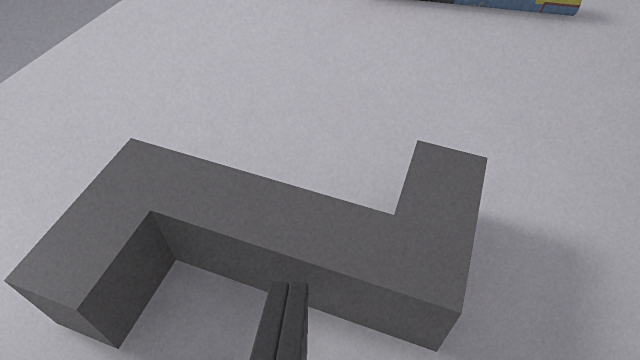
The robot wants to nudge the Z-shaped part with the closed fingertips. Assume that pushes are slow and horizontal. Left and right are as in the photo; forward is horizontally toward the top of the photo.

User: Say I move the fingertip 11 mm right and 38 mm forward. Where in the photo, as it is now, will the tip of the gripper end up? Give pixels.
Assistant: [326, 211]

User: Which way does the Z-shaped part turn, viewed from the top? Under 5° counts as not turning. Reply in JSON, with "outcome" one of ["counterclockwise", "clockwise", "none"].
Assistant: {"outcome": "counterclockwise"}
